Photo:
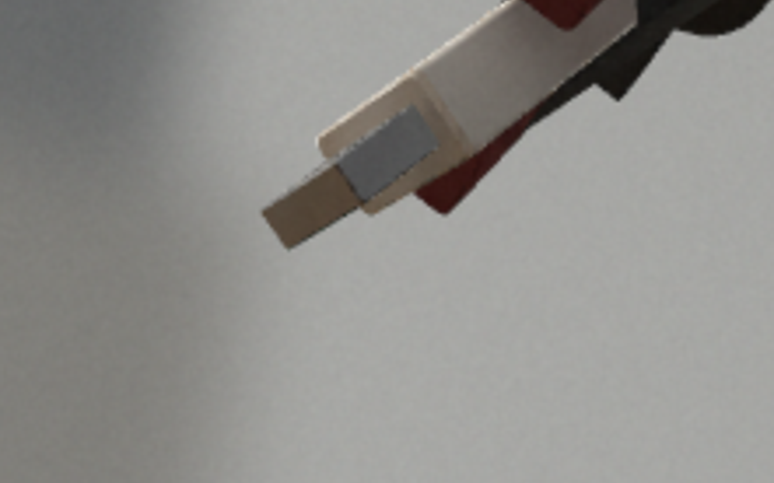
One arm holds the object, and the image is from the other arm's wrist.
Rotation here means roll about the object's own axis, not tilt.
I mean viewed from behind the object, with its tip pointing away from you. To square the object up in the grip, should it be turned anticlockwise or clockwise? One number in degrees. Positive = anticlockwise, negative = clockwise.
-19.0
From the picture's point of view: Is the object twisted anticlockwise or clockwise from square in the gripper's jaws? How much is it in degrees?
19.0 degrees clockwise
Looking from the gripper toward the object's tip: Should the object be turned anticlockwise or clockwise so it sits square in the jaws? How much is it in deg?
19.0 degrees clockwise
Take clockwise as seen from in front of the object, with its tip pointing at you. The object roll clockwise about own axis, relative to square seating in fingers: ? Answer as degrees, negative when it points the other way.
+19.0
